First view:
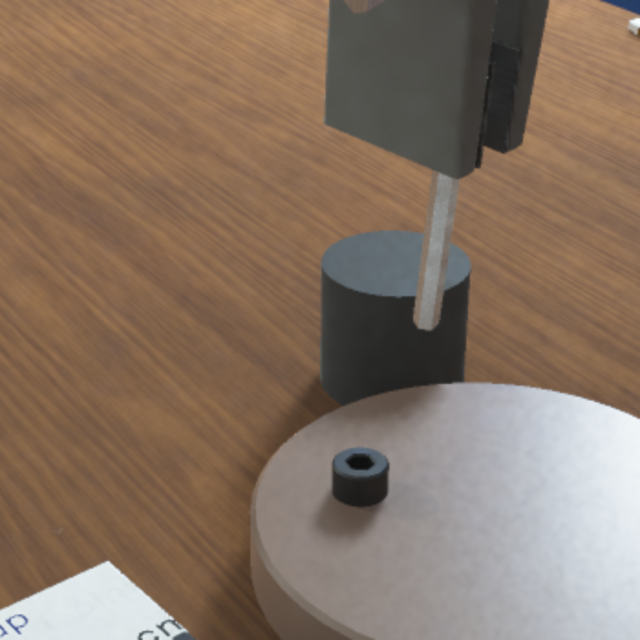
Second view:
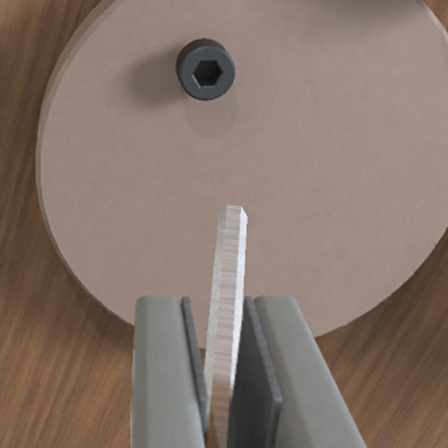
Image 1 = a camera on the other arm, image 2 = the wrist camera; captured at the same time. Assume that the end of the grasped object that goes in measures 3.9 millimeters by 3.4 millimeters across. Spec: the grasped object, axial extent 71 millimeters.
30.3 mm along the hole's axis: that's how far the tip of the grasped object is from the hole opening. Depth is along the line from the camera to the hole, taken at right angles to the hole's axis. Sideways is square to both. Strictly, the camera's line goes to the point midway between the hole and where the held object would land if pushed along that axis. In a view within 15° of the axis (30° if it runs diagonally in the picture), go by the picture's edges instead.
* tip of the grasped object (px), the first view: (425,322)
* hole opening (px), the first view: (360,461)
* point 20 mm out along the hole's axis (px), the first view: (363,356)
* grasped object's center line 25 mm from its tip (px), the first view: (442,197)
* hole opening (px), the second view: (207,74)
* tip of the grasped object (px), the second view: (233,214)
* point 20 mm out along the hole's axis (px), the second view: (228,111)
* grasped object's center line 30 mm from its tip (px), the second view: (221,370)
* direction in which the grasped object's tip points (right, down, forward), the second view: [0.18, -0.60, 0.78]
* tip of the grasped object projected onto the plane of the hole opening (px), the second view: (201,141)
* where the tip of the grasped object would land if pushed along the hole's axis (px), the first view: (418,488)

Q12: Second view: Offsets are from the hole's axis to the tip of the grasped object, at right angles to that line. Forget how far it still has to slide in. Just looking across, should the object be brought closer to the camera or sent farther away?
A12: closer

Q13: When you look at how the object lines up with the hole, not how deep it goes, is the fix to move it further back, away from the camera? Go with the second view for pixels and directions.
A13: No

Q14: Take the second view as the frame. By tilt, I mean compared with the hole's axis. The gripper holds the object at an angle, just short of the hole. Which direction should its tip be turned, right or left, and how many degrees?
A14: Left, 16 degrees

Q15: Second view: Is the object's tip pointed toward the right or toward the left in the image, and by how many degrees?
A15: Toward the right, 16°

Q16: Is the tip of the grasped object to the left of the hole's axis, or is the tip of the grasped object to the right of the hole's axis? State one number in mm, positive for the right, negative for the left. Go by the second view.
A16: -5.8

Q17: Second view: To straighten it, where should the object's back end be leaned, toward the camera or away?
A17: It should be leaned toward the camera.

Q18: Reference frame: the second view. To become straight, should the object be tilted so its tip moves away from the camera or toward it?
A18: It should be tilted so its tip moves away from the camera.
